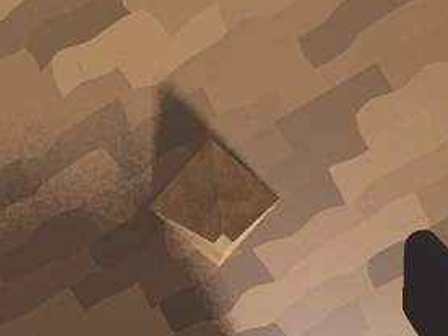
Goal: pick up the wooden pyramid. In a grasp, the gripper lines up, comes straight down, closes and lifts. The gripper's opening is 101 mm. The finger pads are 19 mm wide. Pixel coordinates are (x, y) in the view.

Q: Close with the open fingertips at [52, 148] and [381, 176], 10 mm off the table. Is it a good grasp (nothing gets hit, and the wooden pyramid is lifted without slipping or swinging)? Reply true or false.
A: false
